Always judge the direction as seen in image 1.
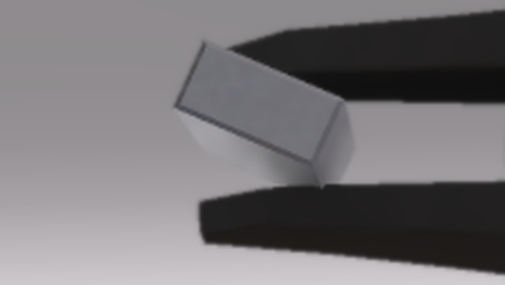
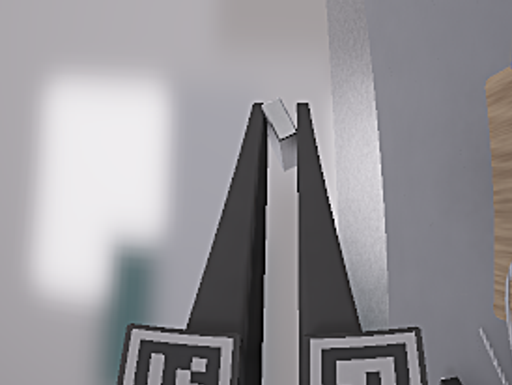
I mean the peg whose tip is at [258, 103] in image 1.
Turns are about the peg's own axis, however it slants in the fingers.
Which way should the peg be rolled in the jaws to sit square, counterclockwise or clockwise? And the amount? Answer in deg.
Counterclockwise, 26°
